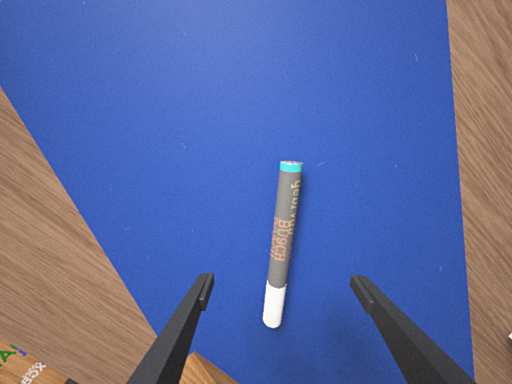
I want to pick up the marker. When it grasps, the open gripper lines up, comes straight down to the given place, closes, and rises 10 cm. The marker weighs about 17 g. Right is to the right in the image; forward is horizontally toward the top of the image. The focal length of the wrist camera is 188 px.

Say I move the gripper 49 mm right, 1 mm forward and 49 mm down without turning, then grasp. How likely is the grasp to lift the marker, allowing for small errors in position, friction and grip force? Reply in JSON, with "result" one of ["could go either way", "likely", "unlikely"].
{"result": "unlikely"}

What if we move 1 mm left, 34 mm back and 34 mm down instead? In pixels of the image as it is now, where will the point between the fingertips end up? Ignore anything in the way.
(274, 285)

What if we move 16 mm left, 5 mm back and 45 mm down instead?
(254, 241)

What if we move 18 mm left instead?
(246, 277)

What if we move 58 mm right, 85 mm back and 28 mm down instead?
(348, 346)

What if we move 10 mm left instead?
(262, 278)

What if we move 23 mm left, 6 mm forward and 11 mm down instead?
(238, 254)

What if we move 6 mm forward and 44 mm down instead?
(275, 228)
